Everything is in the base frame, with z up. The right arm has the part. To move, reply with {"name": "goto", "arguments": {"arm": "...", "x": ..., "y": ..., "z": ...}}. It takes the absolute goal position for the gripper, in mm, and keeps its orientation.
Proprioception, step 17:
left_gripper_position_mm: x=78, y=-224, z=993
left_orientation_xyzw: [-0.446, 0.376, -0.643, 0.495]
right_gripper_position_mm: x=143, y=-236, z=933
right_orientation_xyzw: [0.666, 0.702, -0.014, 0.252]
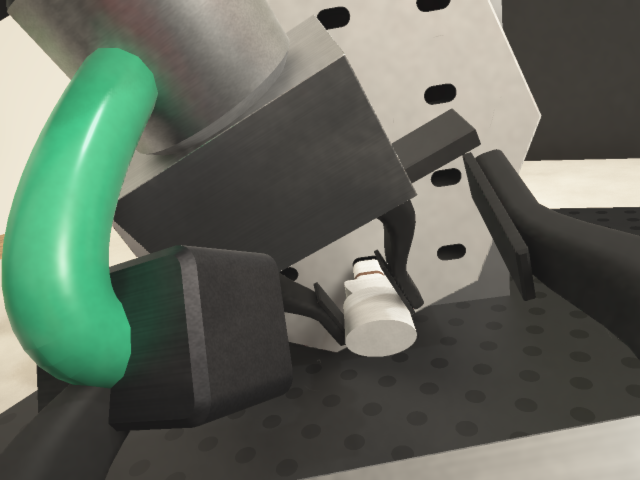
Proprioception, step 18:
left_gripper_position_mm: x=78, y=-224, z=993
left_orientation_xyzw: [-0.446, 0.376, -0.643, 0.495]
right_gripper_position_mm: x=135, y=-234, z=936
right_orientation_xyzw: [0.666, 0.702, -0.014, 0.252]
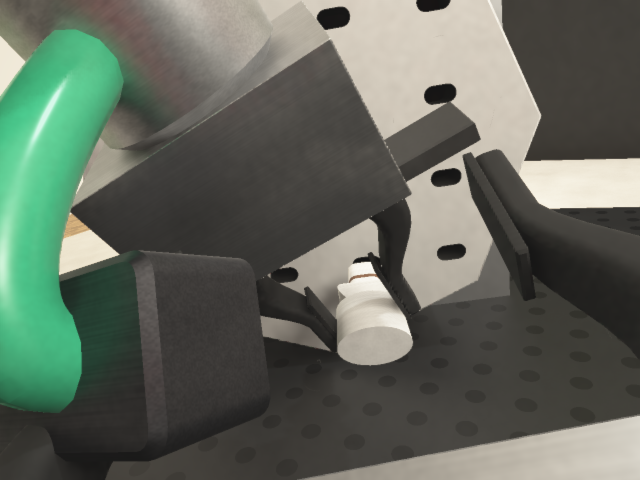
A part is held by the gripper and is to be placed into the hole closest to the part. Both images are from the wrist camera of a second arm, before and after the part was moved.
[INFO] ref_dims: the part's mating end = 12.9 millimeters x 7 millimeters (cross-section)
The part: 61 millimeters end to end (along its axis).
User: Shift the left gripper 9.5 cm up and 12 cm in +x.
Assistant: {"name": "goto", "arguments": {"arm": "left", "x": 198, "y": -224, "z": 1088}}
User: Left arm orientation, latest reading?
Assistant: [-0.446, 0.376, -0.643, 0.495]
